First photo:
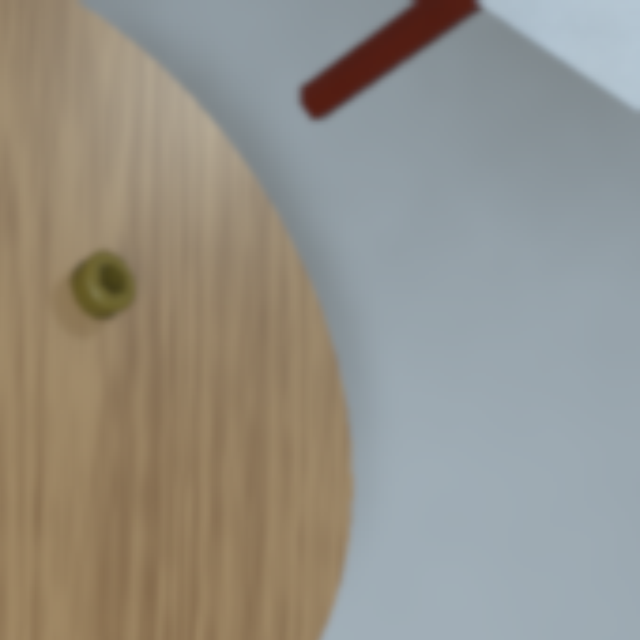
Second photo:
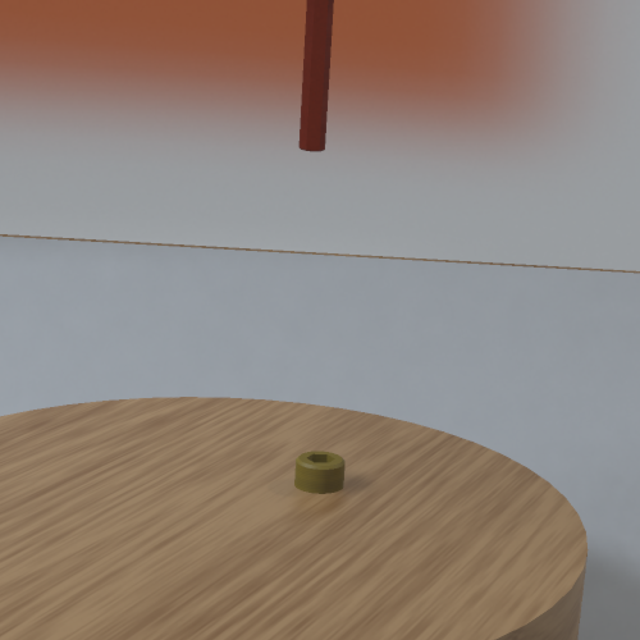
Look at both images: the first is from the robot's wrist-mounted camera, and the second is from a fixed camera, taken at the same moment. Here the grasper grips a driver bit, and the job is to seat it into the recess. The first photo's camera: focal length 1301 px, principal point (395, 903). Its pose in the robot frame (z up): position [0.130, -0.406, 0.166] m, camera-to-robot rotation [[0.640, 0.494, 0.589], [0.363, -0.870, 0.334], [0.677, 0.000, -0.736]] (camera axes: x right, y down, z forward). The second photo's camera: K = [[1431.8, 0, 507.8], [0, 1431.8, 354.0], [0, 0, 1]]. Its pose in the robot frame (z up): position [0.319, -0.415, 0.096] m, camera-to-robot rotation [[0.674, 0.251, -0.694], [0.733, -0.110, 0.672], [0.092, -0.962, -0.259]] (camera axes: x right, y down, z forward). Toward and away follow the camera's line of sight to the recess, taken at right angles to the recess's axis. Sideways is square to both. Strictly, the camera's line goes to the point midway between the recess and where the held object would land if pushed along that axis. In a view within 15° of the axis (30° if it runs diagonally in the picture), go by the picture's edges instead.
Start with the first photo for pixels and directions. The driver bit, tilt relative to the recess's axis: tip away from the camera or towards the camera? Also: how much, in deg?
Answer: 0°
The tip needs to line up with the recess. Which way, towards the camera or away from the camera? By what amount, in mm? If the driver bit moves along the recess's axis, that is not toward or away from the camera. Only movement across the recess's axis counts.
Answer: 3.0 mm away
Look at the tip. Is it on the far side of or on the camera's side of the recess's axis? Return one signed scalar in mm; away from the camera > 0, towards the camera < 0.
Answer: -3.0
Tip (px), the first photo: (311, 103)
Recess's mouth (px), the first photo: (112, 279)
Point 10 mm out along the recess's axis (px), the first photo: (157, 249)
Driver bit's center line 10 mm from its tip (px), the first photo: (382, 53)
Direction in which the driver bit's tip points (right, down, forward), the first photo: [-0.68, 0.00, 0.74]
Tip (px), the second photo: (311, 150)
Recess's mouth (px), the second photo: (320, 458)
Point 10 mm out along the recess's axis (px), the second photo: (324, 391)
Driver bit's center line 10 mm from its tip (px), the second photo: (316, 75)
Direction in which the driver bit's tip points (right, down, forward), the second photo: [-0.09, 0.96, 0.26]
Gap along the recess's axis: 43.3 mm
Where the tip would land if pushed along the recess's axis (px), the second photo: (294, 453)
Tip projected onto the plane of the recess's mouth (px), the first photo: (82, 268)
